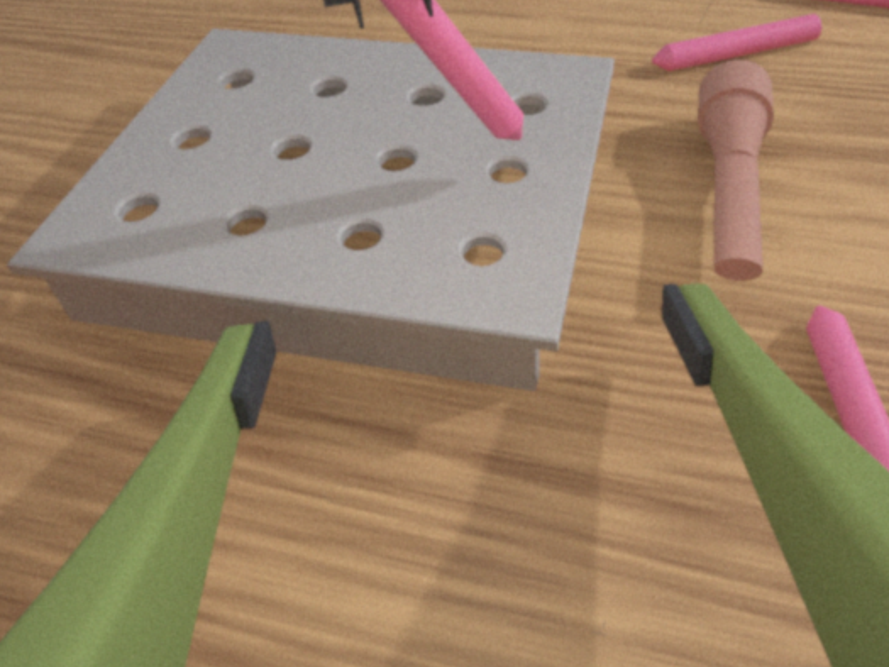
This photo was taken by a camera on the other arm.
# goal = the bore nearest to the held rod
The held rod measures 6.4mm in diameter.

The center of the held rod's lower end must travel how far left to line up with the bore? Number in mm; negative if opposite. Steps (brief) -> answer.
Tip at (518,137), bore at (507,169)
Gap along the axis ≈ 6.8 mm
Pushed straight in, it lands at (519,168)
Its miss has a component of 11.7 px right
Scale that way ≈ 5.47 px/mm
Offset = 11.7 / 5.47 = 2.1 mm
Answer: 2.1

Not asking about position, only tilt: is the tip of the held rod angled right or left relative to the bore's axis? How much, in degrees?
Right, 30 degrees

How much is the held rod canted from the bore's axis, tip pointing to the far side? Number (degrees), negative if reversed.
7
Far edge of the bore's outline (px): (507,157)
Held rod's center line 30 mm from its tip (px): (417,12)
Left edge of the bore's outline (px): (488,169)
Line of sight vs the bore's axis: 52 degrees
